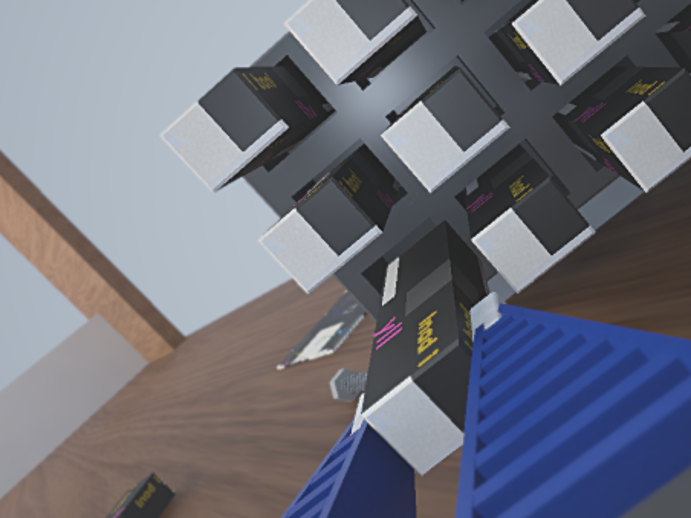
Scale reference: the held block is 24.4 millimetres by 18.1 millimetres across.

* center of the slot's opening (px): (417, 271)
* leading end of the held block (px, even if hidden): (433, 263)
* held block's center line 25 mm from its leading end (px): (435, 296)
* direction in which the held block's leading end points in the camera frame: [-0.04, -0.22, 0.97]
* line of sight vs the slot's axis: 20°
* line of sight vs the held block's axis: 21°
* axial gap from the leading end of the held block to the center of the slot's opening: 5.0 mm
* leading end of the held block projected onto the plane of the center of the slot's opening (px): (434, 258)
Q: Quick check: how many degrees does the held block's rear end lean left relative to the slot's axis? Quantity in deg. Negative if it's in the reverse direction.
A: -2
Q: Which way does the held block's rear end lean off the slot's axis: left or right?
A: right
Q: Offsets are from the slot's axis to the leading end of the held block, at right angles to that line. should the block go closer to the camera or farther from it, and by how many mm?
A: farther from the camera, 4.8 mm
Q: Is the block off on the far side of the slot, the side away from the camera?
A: No
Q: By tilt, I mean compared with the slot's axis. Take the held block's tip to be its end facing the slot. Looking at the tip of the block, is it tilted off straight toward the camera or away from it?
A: Toward
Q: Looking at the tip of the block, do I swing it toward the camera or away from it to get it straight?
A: Away
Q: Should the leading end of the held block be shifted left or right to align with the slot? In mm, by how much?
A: 4.8 mm left
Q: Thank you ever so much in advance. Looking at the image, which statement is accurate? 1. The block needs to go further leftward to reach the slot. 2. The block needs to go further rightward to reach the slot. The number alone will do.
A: 1
